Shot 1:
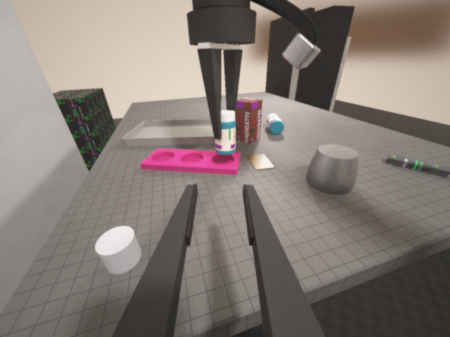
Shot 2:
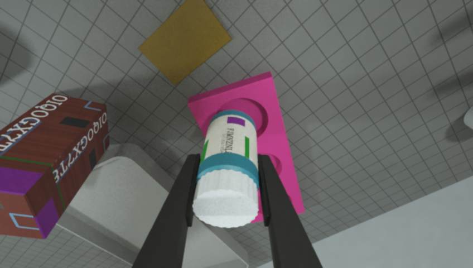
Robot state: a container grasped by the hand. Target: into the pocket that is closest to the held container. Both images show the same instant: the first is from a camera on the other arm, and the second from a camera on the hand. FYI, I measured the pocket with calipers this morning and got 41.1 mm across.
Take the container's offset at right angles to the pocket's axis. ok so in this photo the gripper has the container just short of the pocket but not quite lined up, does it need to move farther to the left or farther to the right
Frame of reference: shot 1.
farther to the left

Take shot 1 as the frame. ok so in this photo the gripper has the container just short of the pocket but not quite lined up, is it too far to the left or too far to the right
too far to the right

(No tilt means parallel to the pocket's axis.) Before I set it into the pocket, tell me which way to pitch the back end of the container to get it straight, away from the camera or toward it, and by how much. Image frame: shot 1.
Toward the camera by 4°

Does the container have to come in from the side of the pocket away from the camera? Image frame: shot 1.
Yes

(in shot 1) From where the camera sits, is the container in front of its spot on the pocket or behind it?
behind
